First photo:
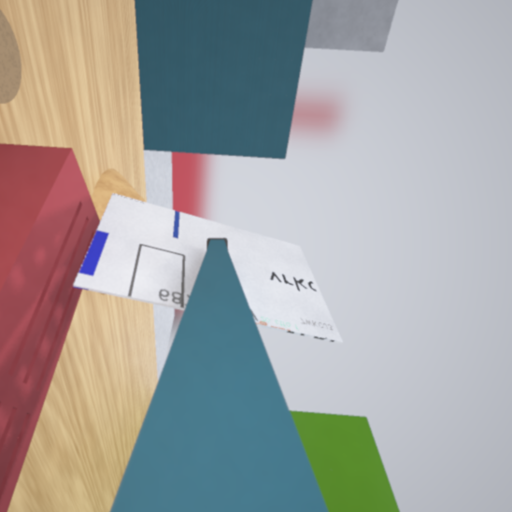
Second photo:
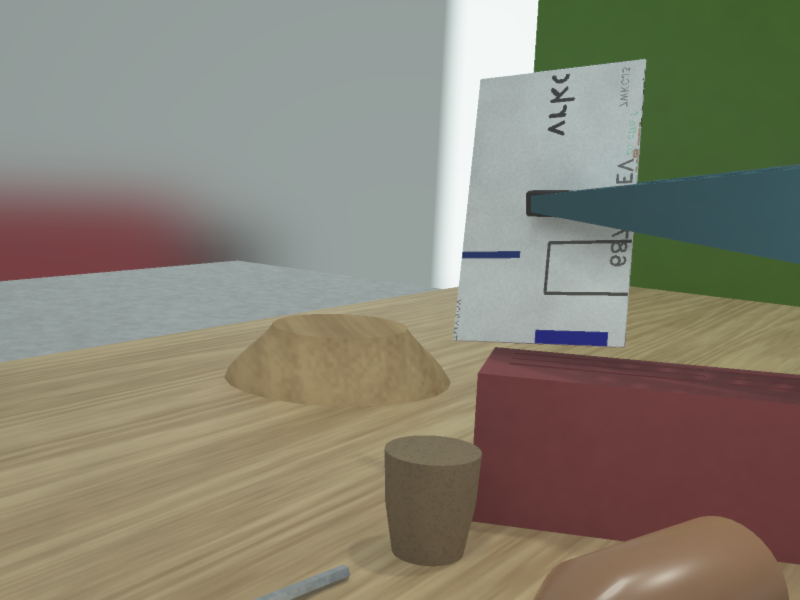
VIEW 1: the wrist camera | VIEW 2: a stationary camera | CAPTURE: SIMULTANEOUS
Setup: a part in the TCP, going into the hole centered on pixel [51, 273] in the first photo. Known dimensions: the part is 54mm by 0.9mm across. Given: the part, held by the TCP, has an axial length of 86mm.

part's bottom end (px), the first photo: (96, 230)
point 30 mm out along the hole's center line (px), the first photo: (157, 281)
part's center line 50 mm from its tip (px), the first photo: (233, 265)
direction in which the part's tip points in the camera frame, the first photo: [-0.94, -0.25, -0.23]
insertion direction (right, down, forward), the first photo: [-1.00, -0.07, 0.02]
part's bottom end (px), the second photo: (534, 343)
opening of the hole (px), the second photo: (606, 372)
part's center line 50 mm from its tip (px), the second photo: (549, 181)
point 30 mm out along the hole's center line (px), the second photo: (615, 267)
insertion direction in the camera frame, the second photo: [-0.05, 0.99, 0.15]
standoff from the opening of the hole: 5 mm
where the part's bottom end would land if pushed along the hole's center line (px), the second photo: (533, 361)
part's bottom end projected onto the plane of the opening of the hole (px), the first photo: (81, 229)
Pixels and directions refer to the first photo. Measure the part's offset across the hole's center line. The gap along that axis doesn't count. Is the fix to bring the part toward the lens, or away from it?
Toward the lens, 17 mm.
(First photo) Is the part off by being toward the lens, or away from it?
Away from the lens, 17 mm.
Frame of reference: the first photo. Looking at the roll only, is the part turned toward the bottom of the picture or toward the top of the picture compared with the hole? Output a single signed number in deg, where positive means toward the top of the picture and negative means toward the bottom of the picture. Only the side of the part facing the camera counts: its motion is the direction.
19
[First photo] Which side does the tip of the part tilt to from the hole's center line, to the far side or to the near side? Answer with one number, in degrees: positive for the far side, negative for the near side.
-15
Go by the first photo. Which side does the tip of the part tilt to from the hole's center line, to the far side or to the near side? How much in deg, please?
near side, 15°
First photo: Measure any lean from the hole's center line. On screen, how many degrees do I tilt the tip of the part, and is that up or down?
10°, down
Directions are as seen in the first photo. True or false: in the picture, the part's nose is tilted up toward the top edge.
True
